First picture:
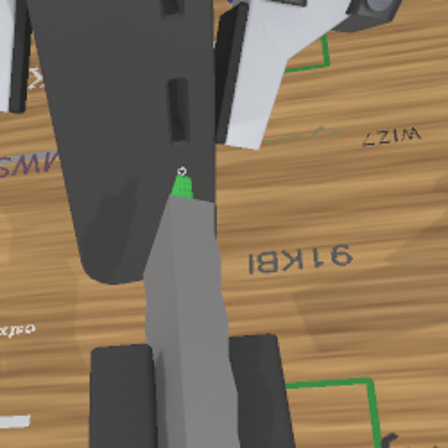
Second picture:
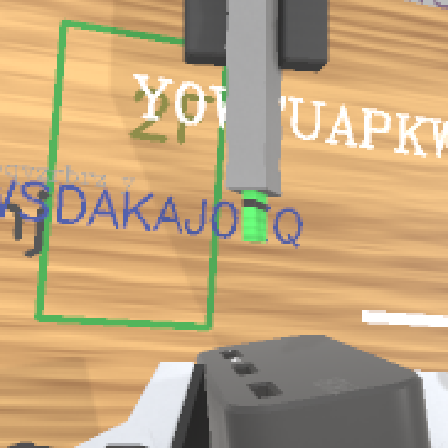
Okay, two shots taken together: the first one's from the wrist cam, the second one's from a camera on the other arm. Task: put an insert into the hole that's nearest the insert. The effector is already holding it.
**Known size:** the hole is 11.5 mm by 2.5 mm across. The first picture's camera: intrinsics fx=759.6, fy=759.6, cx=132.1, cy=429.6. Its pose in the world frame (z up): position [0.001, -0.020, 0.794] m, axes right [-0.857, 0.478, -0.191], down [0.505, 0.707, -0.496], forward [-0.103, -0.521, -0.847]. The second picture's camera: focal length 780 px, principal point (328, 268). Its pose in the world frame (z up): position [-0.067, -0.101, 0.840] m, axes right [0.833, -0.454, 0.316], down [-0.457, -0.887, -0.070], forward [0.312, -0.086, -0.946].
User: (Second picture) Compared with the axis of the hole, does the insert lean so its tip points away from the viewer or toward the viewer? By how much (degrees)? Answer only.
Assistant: 1 degree toward
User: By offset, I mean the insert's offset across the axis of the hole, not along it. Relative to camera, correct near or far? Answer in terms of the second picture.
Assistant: Near
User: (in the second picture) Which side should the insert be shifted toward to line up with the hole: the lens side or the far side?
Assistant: the lens side
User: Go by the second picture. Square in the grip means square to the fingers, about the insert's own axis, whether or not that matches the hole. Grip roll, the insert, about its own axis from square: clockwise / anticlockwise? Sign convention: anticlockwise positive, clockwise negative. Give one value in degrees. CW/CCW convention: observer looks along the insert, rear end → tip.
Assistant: -19
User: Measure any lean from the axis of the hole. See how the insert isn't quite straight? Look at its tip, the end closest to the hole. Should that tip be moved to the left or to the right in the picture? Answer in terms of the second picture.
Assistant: Right
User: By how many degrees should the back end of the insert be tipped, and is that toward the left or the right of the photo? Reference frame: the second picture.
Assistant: 8°, toward the left.
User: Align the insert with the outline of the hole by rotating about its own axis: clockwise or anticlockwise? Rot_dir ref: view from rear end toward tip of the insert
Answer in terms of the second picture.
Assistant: anticlockwise
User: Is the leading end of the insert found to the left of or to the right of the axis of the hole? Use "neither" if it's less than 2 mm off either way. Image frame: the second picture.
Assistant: right
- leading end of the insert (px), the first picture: (174, 204)
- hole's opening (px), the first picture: (178, 113)
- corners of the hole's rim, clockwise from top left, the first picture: (169, 82), (184, 79), (187, 141), (173, 144)
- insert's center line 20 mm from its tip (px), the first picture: (180, 297)
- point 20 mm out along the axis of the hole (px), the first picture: (202, 186)
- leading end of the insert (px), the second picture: (254, 241)
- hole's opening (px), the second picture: (244, 368)
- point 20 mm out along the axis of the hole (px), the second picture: (229, 249)
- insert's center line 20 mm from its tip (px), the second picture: (255, 123)
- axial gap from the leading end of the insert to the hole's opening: 20.8 mm
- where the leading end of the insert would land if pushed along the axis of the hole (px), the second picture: (270, 363)
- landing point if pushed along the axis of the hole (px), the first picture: (152, 126)
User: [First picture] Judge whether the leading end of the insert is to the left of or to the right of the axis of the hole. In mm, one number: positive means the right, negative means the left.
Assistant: -4.8
